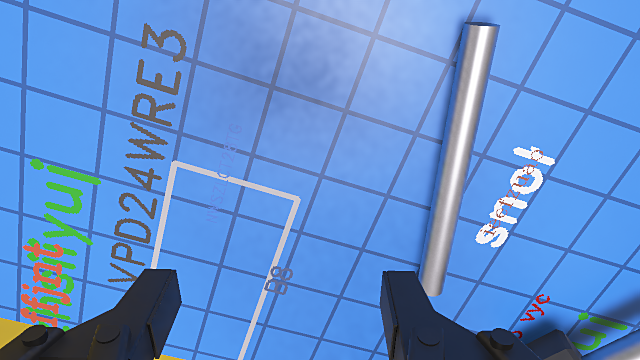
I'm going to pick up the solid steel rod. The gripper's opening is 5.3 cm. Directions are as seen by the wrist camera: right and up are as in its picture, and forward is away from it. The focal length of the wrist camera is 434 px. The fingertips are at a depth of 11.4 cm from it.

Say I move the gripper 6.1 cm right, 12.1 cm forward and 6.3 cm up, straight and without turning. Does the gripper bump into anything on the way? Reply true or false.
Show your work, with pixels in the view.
Path of the gripper's tip: (280, 286) to (413, 115)
Height above the table: 14.6 cm to 1.0 cm
After 14.1 cm, a finger hits the solid steel rod at (470, 111).
Answer: true

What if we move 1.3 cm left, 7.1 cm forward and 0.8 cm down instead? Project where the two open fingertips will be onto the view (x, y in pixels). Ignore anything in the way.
(203, 263) and (327, 264)

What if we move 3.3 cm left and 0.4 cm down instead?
(54, 301) and (256, 303)

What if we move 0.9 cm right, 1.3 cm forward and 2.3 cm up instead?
(223, 198) and (404, 199)

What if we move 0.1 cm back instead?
(177, 287) and (381, 288)

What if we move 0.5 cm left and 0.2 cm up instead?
(159, 277) and (361, 279)

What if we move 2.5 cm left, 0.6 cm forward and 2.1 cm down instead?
(95, 357) and (286, 358)
